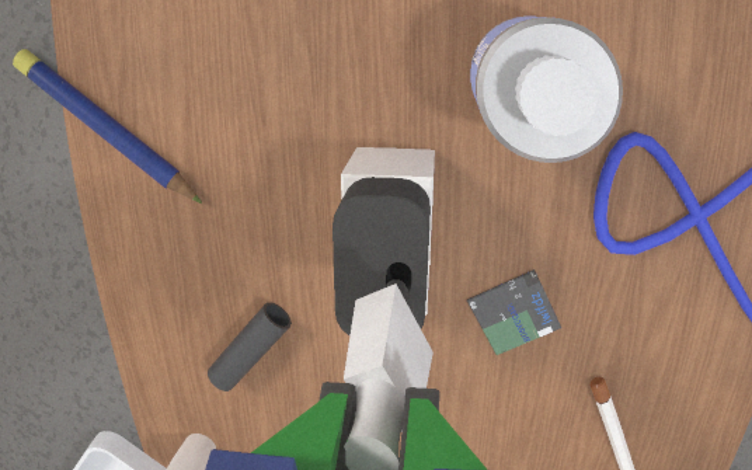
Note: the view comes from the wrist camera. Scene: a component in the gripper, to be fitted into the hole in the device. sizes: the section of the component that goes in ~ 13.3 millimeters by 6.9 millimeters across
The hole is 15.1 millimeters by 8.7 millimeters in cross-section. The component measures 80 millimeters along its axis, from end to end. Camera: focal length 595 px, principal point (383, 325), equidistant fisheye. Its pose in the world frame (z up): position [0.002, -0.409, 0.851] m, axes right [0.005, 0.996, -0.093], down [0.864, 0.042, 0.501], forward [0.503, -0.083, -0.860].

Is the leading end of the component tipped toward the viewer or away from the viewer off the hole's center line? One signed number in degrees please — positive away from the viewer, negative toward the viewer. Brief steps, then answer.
Leading end at (400, 295)
50 mm back along its center line: (385, 383)
If it were straight, that would be at (387, 382)
The difference has a component of 1.3 px away from the viewer
At about 3.05 px/mm, that's 1.3 / 3.05 = 0.4 mm
Its rear end leans asin(0.4 / 50) = 0° that way
=> 0
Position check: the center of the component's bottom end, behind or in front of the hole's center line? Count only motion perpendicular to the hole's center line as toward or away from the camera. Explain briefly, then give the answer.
Leading end at (400, 295), hole at (398, 282)
Gap along the axis ≈ 4.5 mm
Pushed straight in, it lands at (401, 289)
Its miss has a component of 6.8 px away from the viewer
Scale that way ≈ 2.61 px/mm
Offset = 6.8 / 2.61 = 2.6 mm
=> Behind
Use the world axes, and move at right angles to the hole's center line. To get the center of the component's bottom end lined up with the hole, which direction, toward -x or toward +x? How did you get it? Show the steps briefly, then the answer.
Move to the right ≈ -1.2 mm, along [0.13, 0.99, 0.00]
Move away from the viewer ≈ -2.6 mm, along [0.99, -0.13, 0.00]
x: -1.2 × 0.13 + -2.6 × 0.99 = -2.7 mm
=> -x
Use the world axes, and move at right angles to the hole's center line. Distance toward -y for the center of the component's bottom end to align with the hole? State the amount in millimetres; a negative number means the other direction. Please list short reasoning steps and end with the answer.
Move to the right ≈ -1.2 mm, along [0.13, 0.99, 0.00]
Move away from the viewer ≈ -2.6 mm, along [0.99, -0.13, 0.00]
y: -1.2 × 0.99 + -2.6 × -0.13 = -0.8 mm
=> 0.8
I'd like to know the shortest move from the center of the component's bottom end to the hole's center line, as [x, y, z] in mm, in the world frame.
[-2.8, -0.9, 0.0]
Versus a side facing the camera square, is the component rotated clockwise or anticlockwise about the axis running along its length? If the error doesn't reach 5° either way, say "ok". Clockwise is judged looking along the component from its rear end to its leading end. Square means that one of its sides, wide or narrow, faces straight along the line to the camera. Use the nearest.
Anticlockwise
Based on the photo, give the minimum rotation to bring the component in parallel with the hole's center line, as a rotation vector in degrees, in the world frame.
[-1, 0, 0]
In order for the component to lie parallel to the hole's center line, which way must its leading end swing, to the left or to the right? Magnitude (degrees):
Left, 1°
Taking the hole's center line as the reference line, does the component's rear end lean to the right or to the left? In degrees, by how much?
Left, 1°
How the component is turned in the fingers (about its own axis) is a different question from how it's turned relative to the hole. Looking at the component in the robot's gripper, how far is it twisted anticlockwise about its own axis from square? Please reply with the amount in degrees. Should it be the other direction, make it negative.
28
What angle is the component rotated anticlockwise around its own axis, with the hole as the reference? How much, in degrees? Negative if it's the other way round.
28
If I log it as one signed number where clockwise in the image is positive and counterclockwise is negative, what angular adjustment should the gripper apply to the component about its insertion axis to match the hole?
28°
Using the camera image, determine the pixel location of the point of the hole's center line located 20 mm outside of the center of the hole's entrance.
(394, 310)
